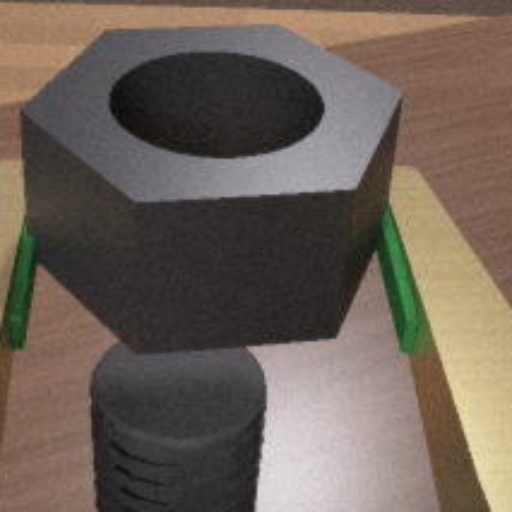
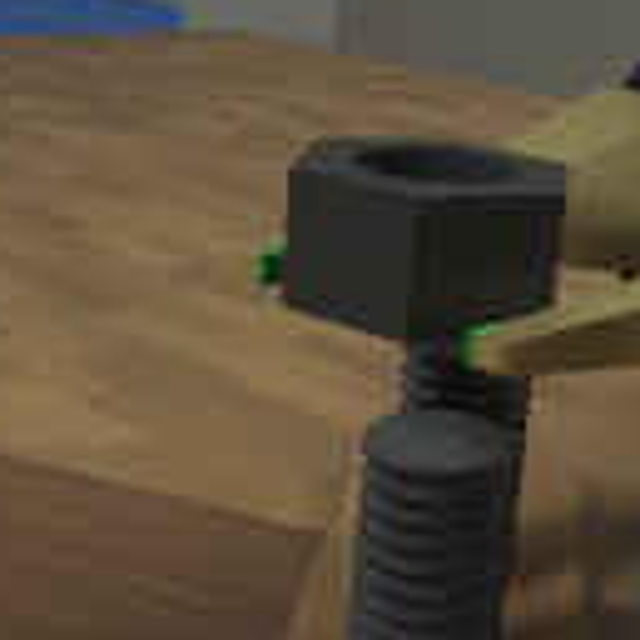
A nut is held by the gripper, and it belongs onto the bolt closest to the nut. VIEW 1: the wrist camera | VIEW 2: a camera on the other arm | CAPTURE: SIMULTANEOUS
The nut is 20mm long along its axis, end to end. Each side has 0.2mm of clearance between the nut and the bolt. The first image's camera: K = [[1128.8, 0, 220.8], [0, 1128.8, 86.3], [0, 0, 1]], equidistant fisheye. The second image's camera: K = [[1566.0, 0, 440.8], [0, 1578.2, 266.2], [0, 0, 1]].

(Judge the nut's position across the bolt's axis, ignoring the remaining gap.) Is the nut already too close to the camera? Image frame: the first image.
No
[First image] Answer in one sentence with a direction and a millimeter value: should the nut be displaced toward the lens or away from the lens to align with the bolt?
It should be displaced 3 mm toward the lens.
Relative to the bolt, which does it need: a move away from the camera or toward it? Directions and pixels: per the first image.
toward
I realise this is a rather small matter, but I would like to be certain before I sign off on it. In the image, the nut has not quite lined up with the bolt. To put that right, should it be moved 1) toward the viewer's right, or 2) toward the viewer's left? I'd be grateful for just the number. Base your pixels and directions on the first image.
2
